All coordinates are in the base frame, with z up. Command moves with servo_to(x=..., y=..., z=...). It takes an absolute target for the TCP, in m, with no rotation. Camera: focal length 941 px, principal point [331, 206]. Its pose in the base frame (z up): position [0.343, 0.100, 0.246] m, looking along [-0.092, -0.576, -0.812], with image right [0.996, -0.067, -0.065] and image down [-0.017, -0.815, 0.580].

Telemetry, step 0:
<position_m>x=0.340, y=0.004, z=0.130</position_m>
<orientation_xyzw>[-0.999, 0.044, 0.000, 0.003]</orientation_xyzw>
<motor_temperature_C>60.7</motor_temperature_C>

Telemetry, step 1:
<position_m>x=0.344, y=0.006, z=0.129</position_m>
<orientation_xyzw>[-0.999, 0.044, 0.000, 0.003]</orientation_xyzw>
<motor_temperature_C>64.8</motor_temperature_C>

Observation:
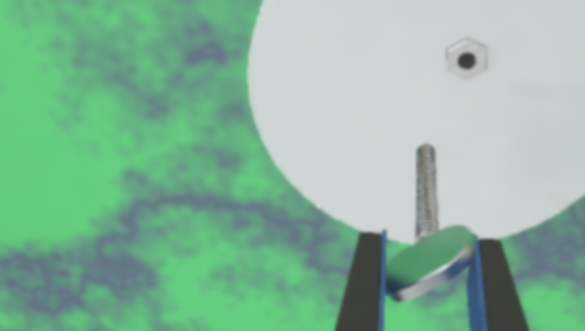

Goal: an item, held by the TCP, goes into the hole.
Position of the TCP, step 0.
x=0.340, y=0.004, z=0.130
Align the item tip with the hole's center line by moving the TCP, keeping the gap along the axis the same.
servo_to(x=0.354, y=0.006, z=0.129)
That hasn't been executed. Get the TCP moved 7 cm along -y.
servo_to(x=0.344, y=-0.064, z=0.129)
